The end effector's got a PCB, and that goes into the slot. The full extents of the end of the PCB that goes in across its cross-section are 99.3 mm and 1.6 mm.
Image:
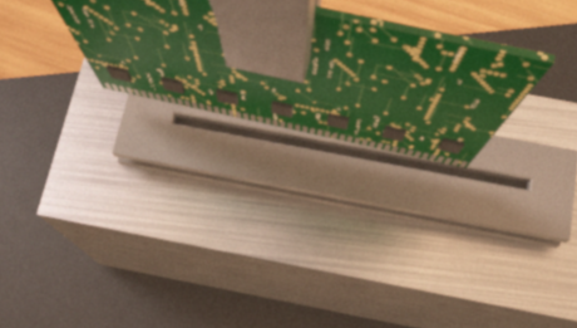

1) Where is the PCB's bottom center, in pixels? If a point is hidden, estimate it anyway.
(282, 124)

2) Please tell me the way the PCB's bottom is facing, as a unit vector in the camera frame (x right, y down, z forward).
[0.01, 0.20, 0.98]

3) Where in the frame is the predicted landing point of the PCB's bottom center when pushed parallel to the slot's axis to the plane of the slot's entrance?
(281, 138)

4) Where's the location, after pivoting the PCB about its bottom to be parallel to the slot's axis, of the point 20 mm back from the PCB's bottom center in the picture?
(282, 87)

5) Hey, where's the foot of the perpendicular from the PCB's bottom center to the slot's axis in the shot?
(352, 137)

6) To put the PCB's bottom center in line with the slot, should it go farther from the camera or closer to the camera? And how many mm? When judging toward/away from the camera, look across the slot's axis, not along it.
closer, 1 mm

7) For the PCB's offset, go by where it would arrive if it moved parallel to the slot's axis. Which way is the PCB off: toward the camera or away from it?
Away from the camera, 1 mm.

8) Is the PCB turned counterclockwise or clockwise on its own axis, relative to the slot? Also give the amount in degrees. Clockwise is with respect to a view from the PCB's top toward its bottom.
clockwise, 2°

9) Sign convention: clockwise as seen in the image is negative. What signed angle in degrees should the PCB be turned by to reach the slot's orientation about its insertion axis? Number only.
2

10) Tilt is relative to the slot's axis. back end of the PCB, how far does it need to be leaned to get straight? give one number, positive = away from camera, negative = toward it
+2°

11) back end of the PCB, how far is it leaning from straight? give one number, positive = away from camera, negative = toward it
-2°
